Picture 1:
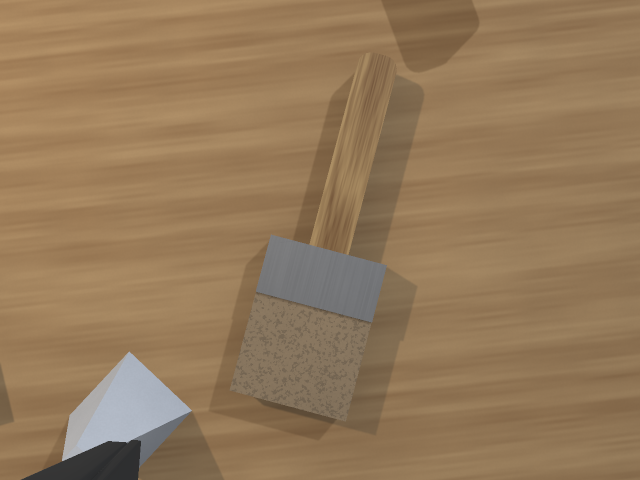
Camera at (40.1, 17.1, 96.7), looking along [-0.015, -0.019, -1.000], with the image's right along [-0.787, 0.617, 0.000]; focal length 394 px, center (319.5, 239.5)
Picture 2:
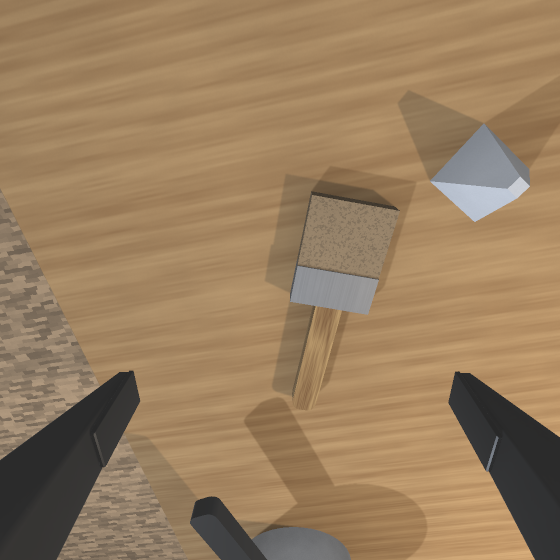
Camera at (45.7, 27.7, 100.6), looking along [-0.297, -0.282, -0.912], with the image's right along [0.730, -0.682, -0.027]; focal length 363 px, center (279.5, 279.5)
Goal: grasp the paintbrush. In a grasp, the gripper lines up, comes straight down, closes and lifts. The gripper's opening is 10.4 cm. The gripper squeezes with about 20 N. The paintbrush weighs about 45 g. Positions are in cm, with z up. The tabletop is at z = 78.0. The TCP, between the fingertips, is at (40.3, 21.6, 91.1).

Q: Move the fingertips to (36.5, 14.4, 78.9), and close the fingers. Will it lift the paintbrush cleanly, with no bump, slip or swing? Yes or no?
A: Yes

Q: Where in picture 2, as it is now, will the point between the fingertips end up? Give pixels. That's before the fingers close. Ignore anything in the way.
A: (320, 359)

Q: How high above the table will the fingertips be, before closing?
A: 0.9 cm

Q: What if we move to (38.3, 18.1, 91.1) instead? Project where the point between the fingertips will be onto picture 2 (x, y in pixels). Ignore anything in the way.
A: (316, 468)

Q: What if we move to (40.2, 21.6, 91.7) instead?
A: (291, 400)

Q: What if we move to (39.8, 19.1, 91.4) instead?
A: (330, 443)

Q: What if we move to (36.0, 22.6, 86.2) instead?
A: (213, 352)

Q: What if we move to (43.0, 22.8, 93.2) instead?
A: (342, 356)

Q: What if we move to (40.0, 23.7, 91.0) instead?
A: (242, 350)

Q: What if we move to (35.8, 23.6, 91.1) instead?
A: (161, 419)

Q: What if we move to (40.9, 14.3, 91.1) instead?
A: (432, 490)
